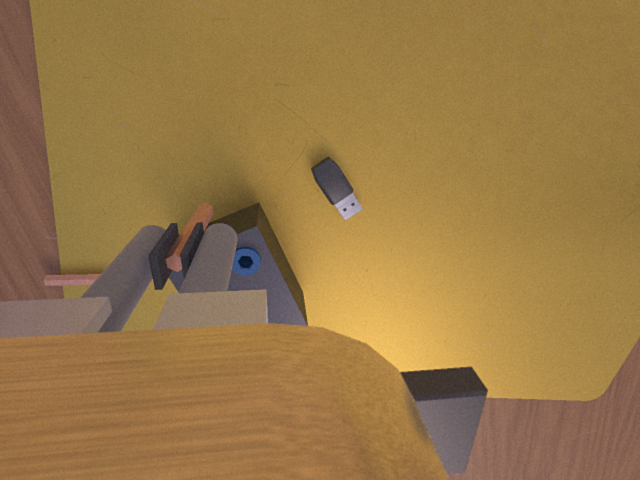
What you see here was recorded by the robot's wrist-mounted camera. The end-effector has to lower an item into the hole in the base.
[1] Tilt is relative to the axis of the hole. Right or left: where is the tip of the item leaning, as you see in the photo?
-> right
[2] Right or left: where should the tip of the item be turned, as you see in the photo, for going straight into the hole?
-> left
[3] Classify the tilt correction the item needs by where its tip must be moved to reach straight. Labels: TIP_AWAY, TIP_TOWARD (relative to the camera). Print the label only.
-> TIP_AWAY
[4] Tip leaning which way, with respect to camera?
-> Toward the camera.
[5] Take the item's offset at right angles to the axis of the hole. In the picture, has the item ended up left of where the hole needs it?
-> Yes
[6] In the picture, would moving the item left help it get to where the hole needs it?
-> No
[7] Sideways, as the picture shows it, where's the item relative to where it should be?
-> Too far left
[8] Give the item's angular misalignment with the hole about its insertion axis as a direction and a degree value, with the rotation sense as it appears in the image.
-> clockwise 22 deg
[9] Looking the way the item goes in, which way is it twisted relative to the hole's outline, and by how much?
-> Clockwise, 22°
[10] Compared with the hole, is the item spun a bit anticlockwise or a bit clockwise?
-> clockwise
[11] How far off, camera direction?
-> 22.0 mm too close to the camera.
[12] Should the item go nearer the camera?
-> No
